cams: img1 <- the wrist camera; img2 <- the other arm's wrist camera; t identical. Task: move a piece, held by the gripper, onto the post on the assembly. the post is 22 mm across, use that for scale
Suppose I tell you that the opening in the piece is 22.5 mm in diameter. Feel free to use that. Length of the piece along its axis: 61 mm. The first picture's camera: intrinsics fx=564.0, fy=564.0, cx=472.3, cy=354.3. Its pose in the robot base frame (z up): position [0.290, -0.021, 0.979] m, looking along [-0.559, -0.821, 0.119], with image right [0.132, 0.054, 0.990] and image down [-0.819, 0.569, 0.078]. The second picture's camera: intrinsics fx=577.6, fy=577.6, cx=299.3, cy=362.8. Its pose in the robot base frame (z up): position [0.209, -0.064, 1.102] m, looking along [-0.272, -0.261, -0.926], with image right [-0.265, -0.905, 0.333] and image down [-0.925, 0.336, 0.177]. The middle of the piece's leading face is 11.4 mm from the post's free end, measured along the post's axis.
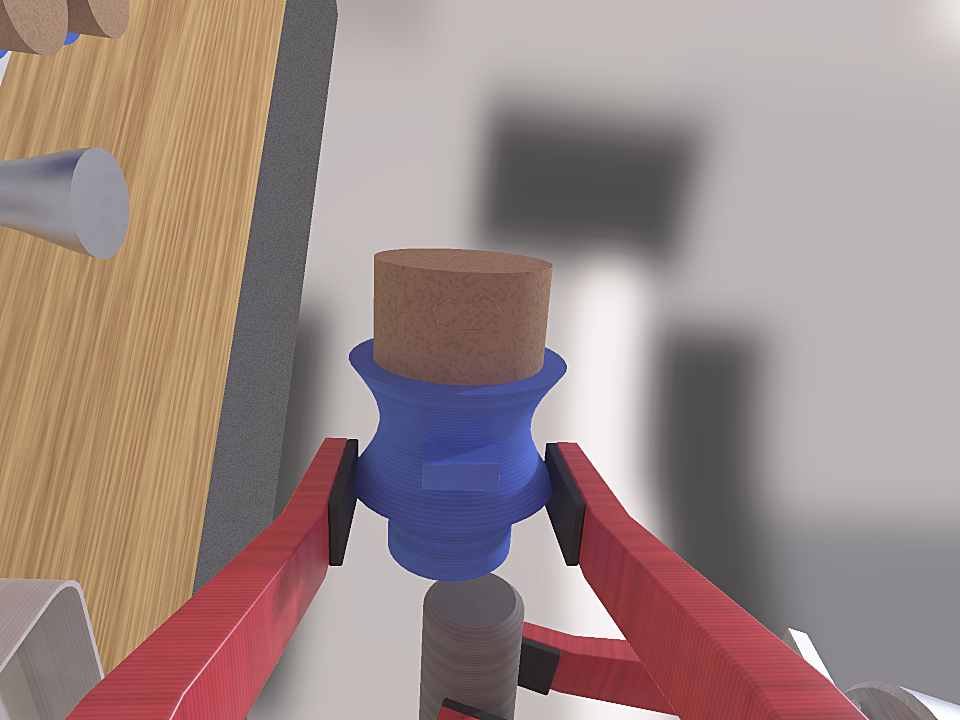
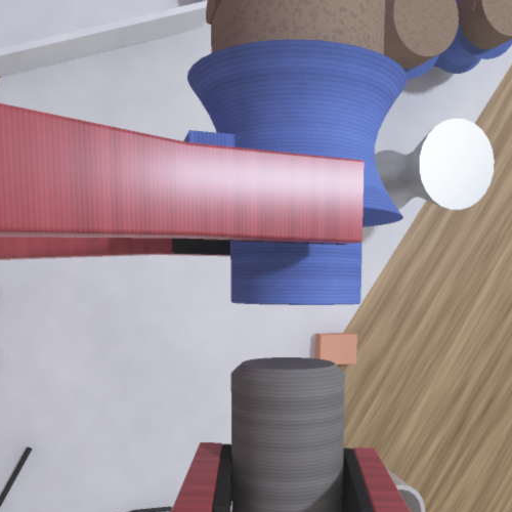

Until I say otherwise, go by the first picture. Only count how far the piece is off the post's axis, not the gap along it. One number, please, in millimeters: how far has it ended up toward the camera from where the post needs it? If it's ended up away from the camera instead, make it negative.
-2.9 mm

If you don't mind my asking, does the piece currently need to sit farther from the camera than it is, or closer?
closer

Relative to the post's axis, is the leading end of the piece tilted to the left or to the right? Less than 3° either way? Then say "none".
none

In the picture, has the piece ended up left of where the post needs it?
Yes

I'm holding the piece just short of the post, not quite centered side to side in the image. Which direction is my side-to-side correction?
Rightward.
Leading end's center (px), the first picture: (449, 541)
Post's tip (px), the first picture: (474, 596)
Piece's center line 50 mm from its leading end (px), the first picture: (460, 315)
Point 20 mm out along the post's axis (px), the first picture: (480, 516)
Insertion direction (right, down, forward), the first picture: [-0.06, 0.96, 0.29]
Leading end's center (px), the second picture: (296, 303)
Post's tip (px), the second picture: (288, 362)
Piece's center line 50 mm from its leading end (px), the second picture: (297, 40)
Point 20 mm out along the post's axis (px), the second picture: (288, 258)
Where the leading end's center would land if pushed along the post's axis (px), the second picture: (295, 358)
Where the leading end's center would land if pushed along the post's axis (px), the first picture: (446, 585)
